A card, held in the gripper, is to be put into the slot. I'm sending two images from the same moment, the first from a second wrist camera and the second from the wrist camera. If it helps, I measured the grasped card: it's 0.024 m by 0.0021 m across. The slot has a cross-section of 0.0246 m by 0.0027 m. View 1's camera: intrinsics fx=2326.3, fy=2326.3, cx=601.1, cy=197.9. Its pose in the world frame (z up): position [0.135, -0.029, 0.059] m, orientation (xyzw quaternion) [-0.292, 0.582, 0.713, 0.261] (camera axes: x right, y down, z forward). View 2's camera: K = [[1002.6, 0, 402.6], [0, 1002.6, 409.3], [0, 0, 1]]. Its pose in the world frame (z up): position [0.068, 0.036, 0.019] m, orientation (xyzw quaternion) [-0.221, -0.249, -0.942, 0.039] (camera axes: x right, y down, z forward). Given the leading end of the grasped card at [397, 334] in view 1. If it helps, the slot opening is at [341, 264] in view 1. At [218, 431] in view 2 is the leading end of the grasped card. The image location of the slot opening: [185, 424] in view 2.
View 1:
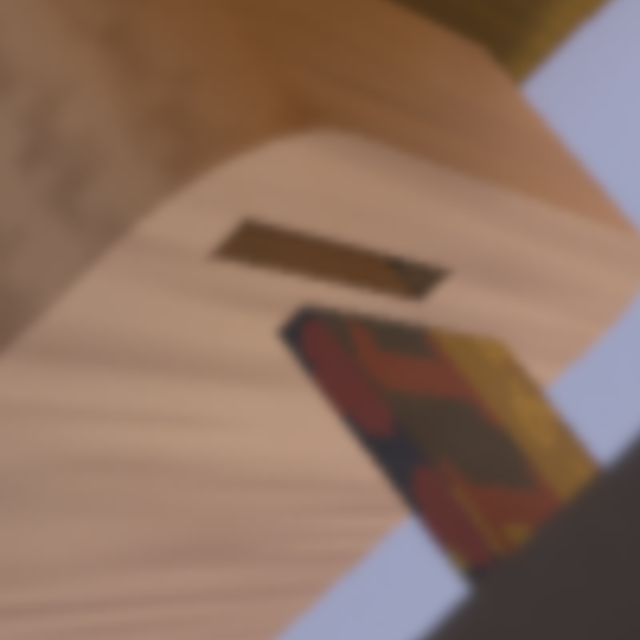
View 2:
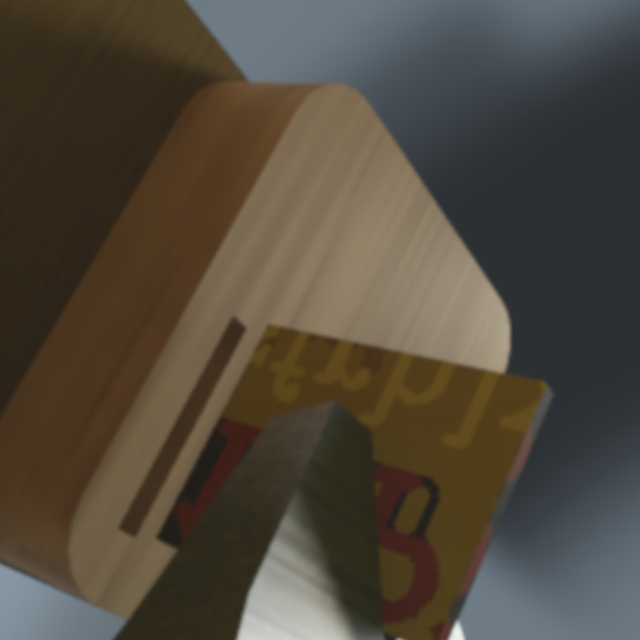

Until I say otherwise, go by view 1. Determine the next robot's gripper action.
It's lined up and straight, so slide it straight in.
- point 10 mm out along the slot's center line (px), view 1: [462, 416]
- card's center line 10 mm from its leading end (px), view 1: [519, 490]
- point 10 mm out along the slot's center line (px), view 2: [256, 445]
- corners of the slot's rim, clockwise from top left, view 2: [233, 314], [247, 328], [135, 538], [117, 528]
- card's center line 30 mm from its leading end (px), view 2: [475, 509]
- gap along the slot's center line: 5 mm
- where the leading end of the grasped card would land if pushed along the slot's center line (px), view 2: [186, 422]
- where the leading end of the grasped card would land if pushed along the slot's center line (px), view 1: [343, 265]
